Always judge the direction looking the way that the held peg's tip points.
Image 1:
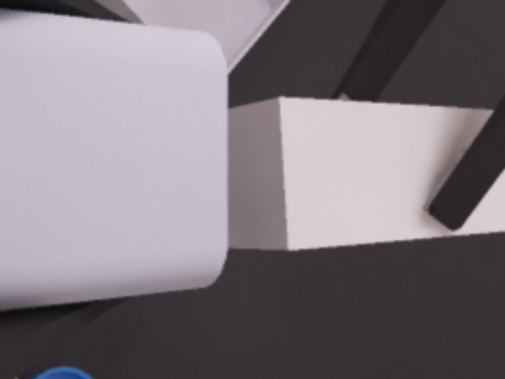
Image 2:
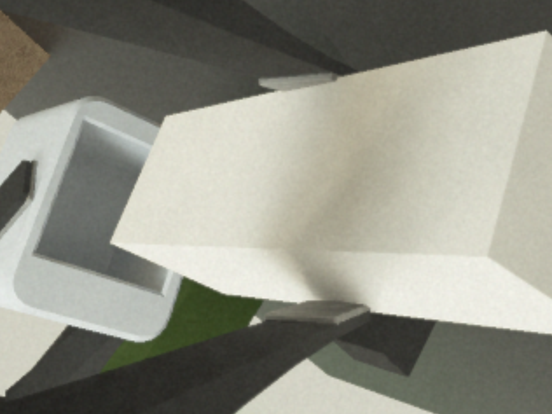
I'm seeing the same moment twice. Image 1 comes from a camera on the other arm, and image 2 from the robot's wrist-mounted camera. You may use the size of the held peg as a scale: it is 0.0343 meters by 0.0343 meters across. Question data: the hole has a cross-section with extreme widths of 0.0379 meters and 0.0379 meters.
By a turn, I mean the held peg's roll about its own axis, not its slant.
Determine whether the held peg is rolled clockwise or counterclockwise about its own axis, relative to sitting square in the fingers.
clockwise
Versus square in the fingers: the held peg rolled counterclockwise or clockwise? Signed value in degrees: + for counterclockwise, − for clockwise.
-26
